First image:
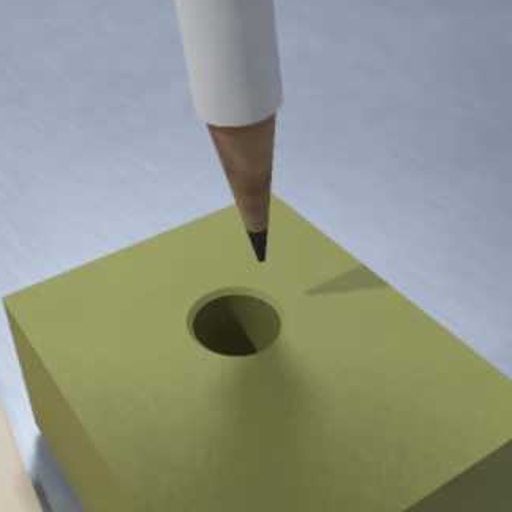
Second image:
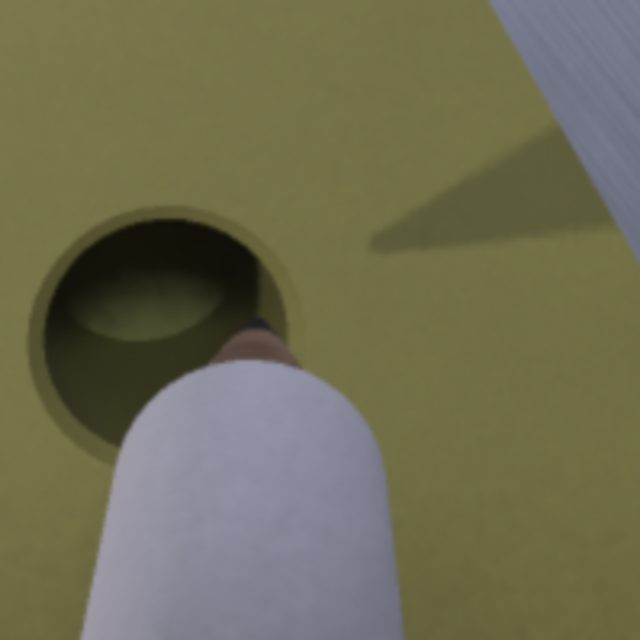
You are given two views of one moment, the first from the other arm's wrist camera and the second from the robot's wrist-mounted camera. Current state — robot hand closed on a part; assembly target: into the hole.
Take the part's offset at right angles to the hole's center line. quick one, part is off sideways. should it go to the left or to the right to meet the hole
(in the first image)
to the left
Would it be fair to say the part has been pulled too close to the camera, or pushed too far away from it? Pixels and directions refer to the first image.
pushed
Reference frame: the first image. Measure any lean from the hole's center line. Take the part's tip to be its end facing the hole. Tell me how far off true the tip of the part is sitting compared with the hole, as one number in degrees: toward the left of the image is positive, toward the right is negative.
-6°
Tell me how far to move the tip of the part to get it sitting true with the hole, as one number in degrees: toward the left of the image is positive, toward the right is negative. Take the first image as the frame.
6°
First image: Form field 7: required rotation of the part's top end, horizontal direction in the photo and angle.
Right, 6°
